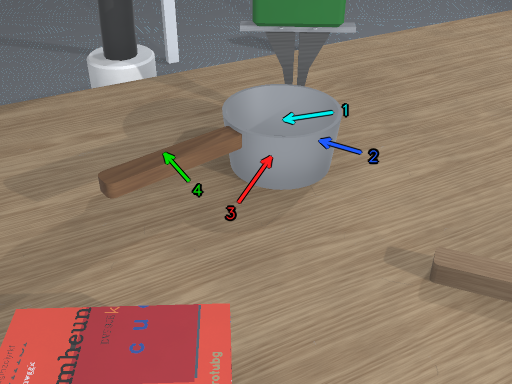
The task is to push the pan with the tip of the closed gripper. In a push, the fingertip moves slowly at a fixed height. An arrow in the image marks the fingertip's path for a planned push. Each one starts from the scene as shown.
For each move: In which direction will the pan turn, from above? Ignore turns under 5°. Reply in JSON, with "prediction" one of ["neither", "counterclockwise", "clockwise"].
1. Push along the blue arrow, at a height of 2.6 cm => {"prediction": "counterclockwise"}
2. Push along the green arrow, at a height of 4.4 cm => {"prediction": "clockwise"}
